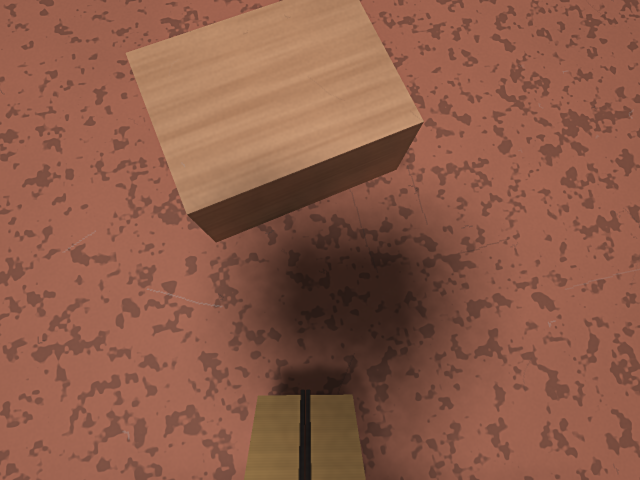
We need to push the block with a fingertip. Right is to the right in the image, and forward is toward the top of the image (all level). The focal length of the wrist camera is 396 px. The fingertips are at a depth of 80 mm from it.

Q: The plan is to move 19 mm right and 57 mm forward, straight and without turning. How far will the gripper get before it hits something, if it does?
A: About 51 mm

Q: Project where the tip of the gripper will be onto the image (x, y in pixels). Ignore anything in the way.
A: (387, 165)
